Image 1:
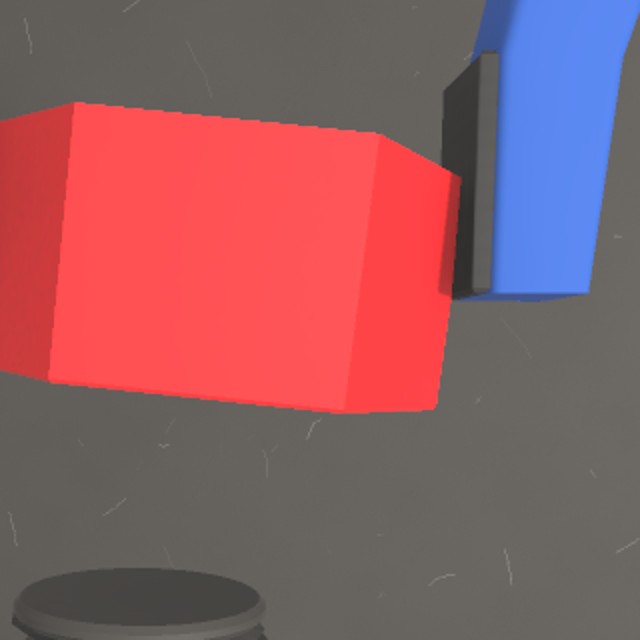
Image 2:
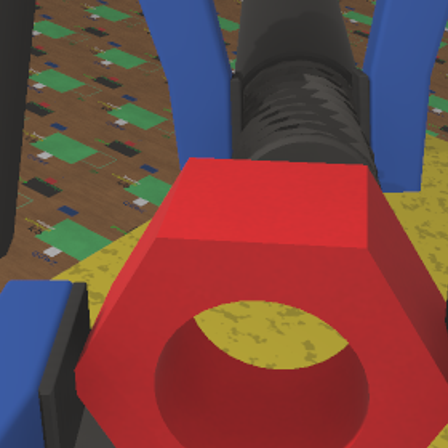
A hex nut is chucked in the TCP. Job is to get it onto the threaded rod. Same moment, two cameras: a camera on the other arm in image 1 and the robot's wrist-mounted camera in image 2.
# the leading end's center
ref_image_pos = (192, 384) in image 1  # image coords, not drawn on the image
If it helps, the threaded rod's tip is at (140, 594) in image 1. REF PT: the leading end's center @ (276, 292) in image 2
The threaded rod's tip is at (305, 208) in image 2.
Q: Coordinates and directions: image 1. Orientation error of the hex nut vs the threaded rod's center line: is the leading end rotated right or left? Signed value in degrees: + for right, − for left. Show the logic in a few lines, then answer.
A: Leading end at (192, 384)
20 mm back along its center line: (216, 159)
If it were straight, that would be at (195, 158)
The difference has a component of 21.9 px right
At about 11.3 px/mm, that's 21.9 / 11.3 = 1.9 mm
Its tail end leans asin(1.9 / 20) = 5° that way, so its leading end points left
So: -5

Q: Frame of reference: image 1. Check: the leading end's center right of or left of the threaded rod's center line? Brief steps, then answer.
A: Leading end at (192, 384), threaded rod at (140, 594)
Gap along the axis ≈ 19.0 mm
Pushed straight on, it lands at (189, 587)
Its miss has a component of 49.0 px right
Scale that way ≈ 10.84 px/mm
Offset = 49.0 / 10.84 = 4.5 mm
So: Right

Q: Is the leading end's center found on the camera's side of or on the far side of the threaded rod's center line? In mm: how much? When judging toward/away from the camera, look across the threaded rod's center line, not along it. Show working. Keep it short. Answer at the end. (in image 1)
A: Image 1: leading end at (192, 384), threaded rod at (140, 594)
Image 2: leading end at (276, 292), threaded rod at (305, 208)
Let g be the gap along the axis, d the offset away from image 1's camera, and s the offset to the right in image 1
s ≈ 4.5 mm
In image 1 it looks 19.0 mm out along the axis: 0.97 g + 0.24 d - 0.01 s = 19.0
In image 2 it looks 10.7 mm out along the axis: 0.46 g + 0.89 d - 0.07 s = 10.7
Solving: g = 19.0 mm, d = 2.6 mm
So: 2.6 mm to the far side
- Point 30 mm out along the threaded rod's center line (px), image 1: (142, 259)
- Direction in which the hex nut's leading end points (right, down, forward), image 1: [-0.10, 0.99, 0.14]
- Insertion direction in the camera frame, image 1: [-0.01, 0.99, 0.15]
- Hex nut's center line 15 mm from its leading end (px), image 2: (265, 363)
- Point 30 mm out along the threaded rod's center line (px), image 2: (315, 324)
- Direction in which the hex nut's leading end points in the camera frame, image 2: [0.10, -0.35, 0.93]
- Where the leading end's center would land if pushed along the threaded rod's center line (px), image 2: (275, 224)
